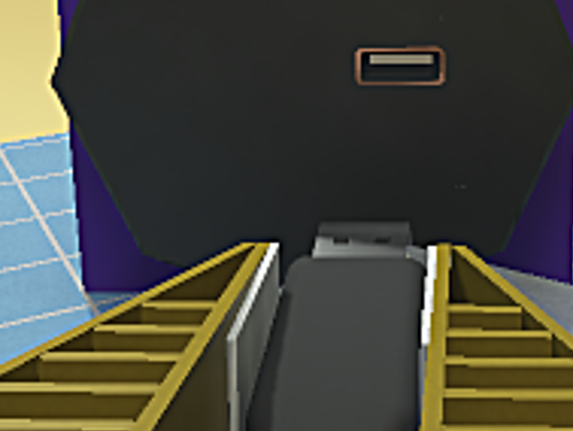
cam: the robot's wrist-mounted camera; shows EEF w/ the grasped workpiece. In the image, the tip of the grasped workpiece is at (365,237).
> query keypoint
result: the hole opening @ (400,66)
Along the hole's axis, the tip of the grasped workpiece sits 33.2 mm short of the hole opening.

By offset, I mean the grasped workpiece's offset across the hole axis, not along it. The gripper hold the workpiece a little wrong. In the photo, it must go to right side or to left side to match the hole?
Right side
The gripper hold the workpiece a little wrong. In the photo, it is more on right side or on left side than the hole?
Left side
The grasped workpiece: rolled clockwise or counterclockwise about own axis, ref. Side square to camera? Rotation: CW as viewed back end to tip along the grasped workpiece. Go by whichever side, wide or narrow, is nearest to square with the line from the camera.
counterclockwise
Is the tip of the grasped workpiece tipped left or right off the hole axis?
right
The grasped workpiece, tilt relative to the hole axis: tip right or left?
right
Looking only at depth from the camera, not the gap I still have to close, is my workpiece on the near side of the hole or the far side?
It's on the far side.
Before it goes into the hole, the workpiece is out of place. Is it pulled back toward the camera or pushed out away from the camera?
Pushed out
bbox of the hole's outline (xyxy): [360, 51, 440, 81]
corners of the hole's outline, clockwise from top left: (360,51), (440,51), (440,81), (360,81)
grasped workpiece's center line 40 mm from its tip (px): (337,408)
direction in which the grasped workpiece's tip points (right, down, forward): [0.00, -0.31, 0.95]
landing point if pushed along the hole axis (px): (370,145)
